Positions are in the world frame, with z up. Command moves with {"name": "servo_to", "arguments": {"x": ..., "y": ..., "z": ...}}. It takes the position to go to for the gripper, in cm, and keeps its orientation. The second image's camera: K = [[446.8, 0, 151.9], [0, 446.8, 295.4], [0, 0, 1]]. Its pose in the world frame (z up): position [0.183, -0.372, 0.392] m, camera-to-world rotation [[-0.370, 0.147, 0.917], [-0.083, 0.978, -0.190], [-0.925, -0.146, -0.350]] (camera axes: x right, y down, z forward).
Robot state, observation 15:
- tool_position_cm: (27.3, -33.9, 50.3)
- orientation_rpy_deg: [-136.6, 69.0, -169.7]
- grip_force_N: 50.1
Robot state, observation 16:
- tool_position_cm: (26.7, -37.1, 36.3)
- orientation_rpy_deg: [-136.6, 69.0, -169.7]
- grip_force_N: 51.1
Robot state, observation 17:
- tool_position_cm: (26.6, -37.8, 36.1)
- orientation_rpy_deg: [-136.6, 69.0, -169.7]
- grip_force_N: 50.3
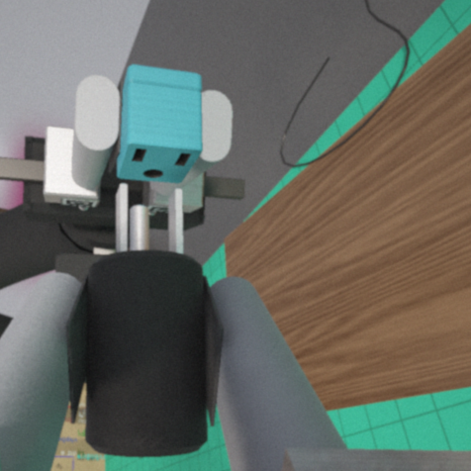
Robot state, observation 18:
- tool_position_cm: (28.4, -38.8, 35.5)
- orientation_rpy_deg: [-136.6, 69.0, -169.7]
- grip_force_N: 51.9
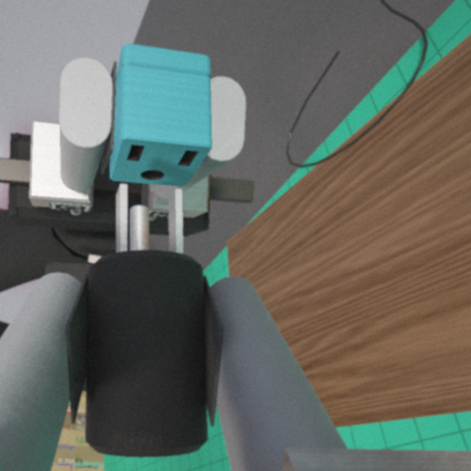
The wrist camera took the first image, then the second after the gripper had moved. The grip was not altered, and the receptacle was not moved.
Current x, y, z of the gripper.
(28.4, -38.8, 35.5)
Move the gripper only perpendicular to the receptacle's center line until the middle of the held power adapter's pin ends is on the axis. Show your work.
Now at (28.4, -38.8, 35.5)
Move by (-0.1, 0.0, -0.3)
x: 28.4 - 0.1 = 28.3
y: -38.8 + 0.0 = -38.8
z: 35.5 - 0.3 = 35.2
=> {"name": "servo_to", "arguments": {"x": 28.3, "y": -38.8, "z": 35.2}}
